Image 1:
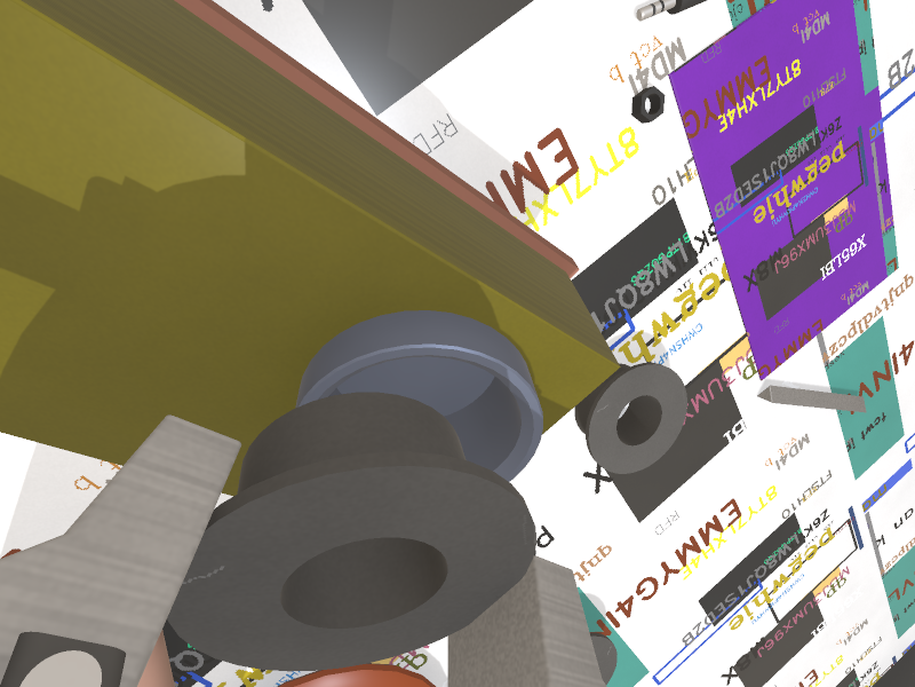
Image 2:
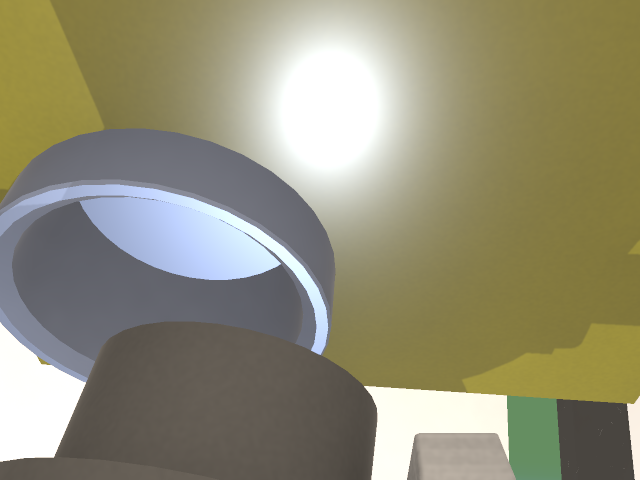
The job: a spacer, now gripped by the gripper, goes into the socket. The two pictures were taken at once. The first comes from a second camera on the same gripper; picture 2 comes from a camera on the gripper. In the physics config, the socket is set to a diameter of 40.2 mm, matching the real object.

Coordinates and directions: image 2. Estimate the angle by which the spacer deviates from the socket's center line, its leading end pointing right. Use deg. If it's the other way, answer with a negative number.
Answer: +3

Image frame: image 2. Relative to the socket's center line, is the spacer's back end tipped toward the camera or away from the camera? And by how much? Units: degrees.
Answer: Away, 7°
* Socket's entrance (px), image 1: (421, 443)
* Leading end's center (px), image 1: (357, 473)
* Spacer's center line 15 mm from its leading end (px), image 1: (365, 559)
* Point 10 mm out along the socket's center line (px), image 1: (424, 487)
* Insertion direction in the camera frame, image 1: [-0.11, -0.62, 0.77]
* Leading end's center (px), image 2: (237, 398)
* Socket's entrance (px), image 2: (156, 316)
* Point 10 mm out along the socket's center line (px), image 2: (136, 379)
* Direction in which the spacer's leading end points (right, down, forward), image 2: [0.16, -0.76, 0.63]
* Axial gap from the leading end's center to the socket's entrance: 11.7 mm
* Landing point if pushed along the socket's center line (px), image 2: (251, 322)
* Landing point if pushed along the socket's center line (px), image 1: (360, 420)
